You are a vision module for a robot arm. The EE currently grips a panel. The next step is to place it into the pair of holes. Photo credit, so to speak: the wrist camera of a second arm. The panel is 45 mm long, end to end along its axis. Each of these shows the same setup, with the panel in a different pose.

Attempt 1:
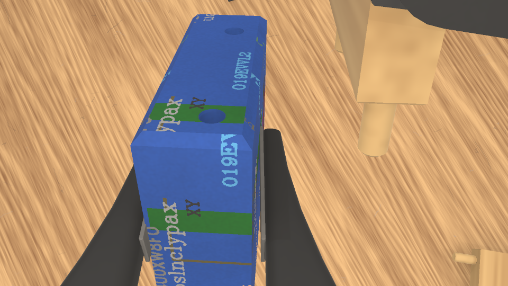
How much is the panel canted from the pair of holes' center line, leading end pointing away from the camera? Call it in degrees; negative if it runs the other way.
-2
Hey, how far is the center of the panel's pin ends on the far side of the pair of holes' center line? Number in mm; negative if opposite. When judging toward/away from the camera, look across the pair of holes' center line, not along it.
-12
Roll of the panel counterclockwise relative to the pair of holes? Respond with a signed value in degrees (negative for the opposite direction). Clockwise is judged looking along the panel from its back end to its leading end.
0
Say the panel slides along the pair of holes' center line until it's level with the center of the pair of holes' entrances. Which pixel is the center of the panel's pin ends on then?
(354, 98)
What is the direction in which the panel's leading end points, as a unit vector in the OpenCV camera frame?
[0.00, 0.83, 0.55]

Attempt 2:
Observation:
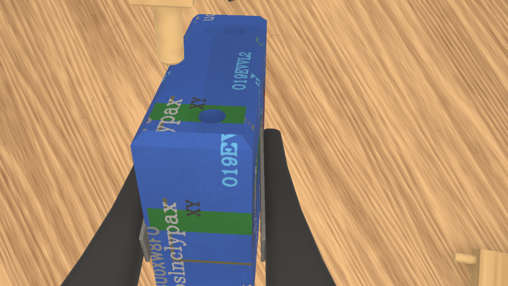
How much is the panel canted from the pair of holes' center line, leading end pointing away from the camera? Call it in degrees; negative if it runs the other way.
0
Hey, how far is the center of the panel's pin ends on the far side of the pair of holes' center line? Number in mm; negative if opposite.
2
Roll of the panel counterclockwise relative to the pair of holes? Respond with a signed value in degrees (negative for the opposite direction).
4
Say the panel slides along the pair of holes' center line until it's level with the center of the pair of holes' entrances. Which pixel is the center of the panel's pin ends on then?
(188, 64)
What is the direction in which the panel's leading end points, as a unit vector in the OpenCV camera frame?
[-0.05, 0.81, 0.58]

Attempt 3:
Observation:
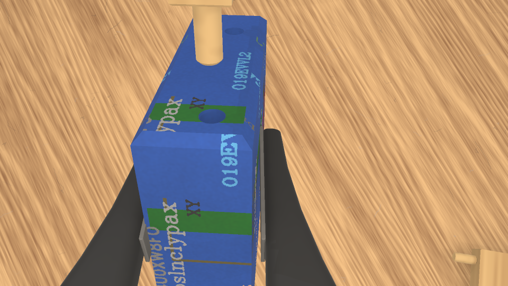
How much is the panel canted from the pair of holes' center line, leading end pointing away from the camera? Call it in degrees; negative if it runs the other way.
0
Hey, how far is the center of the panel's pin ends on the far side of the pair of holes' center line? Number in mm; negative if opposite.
0
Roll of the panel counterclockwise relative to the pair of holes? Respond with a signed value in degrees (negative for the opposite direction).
0
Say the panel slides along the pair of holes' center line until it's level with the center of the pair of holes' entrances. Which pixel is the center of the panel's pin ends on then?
(225, 66)
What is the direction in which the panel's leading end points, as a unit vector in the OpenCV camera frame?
[-0.01, 0.81, 0.58]
